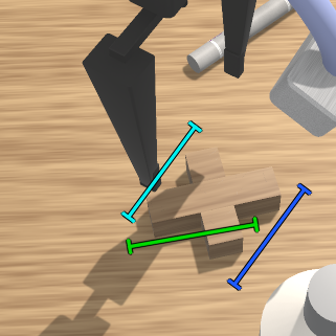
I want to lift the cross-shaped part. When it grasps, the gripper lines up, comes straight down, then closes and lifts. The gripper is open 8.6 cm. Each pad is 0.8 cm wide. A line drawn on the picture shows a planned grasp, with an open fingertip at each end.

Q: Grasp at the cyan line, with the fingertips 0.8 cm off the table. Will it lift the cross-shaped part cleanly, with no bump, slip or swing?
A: No
